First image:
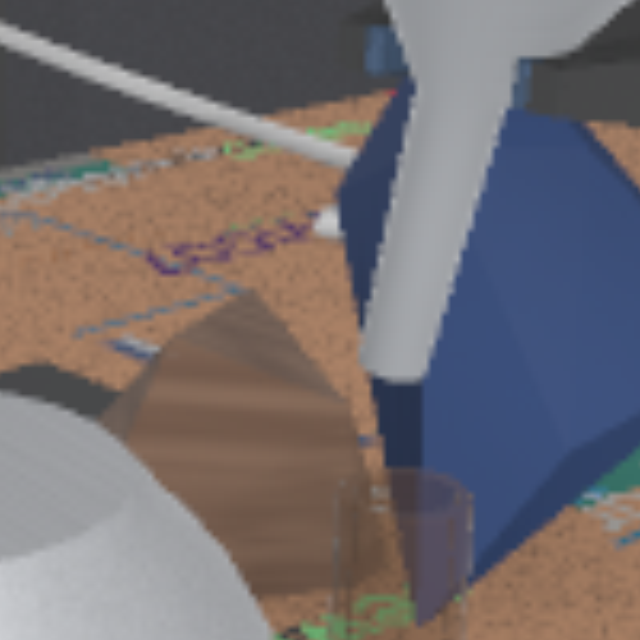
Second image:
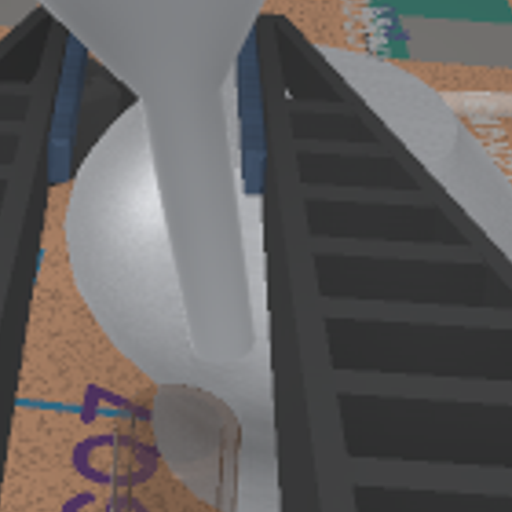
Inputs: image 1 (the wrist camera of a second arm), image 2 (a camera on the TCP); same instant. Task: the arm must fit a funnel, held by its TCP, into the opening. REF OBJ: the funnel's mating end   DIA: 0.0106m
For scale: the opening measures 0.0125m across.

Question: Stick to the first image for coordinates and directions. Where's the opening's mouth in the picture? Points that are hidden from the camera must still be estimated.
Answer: [406, 492]
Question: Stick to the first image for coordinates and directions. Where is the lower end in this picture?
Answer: [391, 364]
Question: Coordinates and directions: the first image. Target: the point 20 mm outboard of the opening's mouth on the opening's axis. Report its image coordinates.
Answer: [416, 337]
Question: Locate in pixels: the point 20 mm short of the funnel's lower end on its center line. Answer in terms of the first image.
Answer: [430, 215]
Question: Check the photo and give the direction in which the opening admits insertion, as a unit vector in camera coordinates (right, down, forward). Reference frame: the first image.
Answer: [-0.05, 0.92, 0.39]
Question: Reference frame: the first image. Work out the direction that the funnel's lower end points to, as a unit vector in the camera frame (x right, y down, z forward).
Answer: [-0.22, 0.85, 0.48]
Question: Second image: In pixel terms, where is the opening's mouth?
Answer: [177, 426]
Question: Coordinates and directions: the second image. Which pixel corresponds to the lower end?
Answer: [223, 339]
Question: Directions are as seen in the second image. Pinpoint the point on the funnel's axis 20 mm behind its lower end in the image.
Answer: [199, 198]
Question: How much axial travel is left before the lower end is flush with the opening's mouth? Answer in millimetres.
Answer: 14.6 mm
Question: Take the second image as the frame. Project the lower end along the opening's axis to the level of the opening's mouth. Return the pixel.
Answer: [216, 441]
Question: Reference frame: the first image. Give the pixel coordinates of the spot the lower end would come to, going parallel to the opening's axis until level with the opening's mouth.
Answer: [384, 476]
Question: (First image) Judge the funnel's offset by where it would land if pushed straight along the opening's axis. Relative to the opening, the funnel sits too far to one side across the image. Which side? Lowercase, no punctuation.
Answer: left
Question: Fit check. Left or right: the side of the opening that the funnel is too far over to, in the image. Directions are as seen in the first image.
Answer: Left
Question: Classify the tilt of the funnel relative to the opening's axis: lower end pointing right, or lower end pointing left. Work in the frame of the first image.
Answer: Left
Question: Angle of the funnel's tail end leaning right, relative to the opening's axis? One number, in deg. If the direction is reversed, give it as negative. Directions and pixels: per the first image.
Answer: 10
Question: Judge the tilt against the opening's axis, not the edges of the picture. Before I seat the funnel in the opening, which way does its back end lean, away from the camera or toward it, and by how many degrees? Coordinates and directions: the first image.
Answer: Toward the camera, by 6 degrees.
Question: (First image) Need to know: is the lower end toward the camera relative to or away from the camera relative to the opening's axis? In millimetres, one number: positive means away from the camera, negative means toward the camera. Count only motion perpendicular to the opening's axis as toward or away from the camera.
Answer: 4.8
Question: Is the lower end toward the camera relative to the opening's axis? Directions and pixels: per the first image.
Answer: No
